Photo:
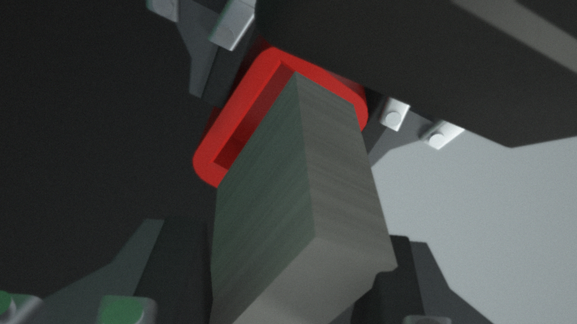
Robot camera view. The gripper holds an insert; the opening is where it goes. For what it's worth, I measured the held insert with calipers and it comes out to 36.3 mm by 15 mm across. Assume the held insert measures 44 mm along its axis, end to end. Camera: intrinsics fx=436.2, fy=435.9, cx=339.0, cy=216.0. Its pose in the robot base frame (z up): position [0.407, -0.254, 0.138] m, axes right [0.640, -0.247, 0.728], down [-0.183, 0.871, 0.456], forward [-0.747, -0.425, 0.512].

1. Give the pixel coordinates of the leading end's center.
(281, 147)
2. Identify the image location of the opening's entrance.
(269, 133)
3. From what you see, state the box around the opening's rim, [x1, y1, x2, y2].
[212, 64, 332, 190]
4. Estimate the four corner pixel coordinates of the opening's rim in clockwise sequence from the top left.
(280, 64), (332, 100), (260, 190), (212, 163)
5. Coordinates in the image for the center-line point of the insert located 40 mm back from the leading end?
(290, 292)
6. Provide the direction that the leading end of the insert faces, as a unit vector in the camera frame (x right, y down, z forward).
[-0.13, -0.73, 0.67]
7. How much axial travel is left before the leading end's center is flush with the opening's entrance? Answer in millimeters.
22.8 mm
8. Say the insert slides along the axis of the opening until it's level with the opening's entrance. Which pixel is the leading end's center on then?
(287, 102)
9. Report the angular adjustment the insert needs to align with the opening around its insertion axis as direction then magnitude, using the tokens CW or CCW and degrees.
CW 2
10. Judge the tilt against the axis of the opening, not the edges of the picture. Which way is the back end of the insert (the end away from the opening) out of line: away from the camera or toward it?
Away from the camera
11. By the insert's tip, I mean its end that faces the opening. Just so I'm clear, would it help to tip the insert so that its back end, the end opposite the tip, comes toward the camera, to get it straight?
Yes
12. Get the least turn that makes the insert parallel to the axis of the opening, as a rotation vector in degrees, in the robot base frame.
[-8, 4, 0]
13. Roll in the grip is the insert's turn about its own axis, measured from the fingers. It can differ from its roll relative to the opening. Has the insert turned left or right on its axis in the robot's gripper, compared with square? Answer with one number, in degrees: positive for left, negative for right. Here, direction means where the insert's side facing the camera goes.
-28
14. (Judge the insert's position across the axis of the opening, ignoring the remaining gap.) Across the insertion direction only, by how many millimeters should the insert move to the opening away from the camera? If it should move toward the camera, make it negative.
+10.7 mm
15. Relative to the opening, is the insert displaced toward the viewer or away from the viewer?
Toward the viewer
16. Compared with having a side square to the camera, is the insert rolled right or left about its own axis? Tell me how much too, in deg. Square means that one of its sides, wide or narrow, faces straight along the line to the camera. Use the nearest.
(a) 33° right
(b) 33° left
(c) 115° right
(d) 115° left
a
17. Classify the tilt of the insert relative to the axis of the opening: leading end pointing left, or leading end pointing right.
Left
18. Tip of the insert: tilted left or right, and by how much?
Left by 7°
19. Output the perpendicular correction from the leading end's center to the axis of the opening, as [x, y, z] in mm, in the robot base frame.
[-9.7, 5.2, 2.1]
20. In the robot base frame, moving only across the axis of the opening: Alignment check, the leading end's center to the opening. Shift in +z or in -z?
+z
